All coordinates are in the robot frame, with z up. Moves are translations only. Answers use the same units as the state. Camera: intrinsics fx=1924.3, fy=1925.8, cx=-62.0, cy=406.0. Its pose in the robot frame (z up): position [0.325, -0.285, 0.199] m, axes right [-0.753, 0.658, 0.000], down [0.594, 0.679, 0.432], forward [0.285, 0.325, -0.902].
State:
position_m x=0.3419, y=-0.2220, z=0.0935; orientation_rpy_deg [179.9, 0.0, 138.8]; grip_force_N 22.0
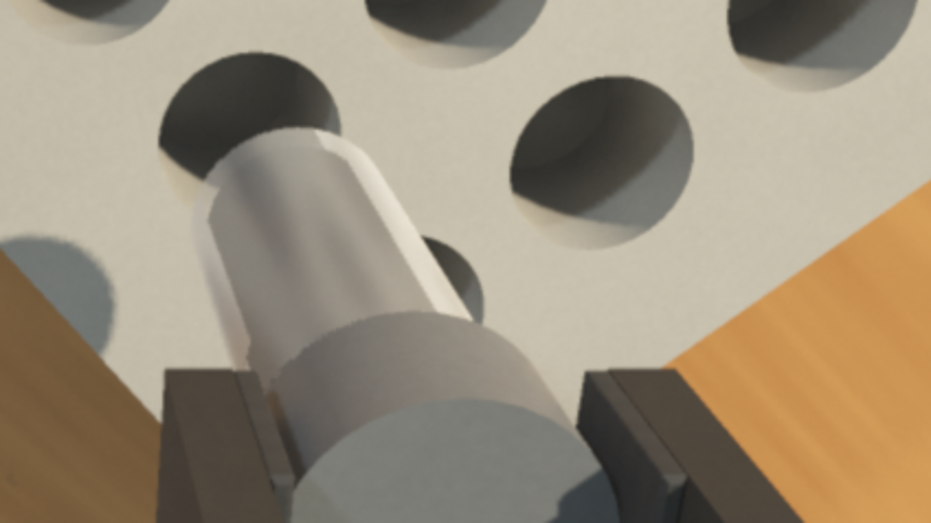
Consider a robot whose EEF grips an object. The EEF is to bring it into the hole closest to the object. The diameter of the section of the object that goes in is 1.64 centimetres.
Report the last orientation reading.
[179.9, 0.0, 138.8]
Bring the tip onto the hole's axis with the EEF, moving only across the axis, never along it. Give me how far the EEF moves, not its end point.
x=0.0002, y=0.0002, z=0.0000
